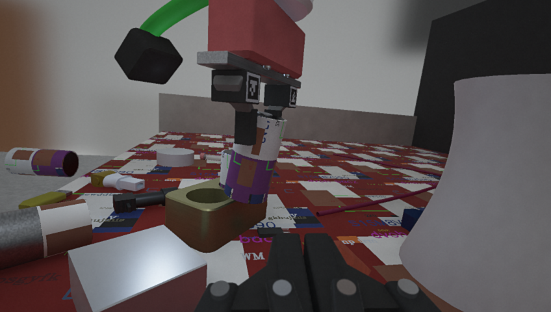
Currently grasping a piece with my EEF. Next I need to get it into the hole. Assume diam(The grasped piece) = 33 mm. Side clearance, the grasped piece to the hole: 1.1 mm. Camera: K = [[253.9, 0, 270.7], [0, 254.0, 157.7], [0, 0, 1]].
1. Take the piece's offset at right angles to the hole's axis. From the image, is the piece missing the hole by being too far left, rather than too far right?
No
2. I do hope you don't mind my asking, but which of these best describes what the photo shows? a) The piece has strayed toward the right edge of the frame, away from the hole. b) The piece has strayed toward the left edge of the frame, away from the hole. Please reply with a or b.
a
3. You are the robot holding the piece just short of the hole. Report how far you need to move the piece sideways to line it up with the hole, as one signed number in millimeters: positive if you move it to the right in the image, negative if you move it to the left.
-28.2 mm
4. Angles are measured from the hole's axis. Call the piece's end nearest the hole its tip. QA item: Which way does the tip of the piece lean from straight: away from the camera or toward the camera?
The tip leans 5° away from the camera.
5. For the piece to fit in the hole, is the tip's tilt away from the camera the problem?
Yes
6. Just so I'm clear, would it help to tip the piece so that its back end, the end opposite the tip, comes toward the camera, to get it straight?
No
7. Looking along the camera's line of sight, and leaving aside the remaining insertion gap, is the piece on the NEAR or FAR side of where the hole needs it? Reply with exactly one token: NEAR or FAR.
NEAR
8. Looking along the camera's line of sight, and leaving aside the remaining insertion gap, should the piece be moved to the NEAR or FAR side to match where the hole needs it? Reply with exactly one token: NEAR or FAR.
FAR
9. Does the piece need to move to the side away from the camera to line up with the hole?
Yes
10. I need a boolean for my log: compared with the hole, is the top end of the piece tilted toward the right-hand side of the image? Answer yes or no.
yes
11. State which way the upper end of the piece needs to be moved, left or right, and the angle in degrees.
Left, 8 degrees
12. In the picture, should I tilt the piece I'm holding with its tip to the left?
No
